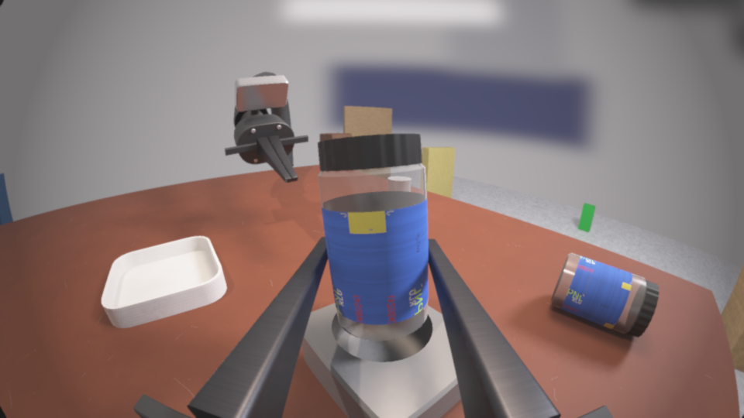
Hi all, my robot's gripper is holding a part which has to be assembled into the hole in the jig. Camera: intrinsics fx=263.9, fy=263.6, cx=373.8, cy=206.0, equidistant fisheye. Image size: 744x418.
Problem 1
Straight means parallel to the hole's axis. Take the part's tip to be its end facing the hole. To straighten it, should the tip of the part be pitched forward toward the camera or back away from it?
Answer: The tip should be pitched back away from the camera.
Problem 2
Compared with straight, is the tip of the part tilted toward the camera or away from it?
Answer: The tip is tilted 5° toward the camera.
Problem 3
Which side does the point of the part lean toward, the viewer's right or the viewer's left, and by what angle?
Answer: The viewer's right, 5°
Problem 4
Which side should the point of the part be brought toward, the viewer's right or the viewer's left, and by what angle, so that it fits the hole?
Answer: The viewer's left, 5°
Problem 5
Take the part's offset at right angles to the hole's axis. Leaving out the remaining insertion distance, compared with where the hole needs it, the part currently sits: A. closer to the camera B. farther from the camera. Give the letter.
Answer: A
